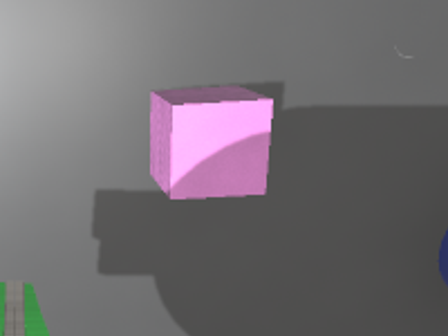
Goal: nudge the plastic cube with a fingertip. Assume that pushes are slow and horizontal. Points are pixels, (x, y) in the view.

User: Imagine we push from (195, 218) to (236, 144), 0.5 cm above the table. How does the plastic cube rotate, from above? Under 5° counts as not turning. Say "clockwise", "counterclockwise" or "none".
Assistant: counterclockwise
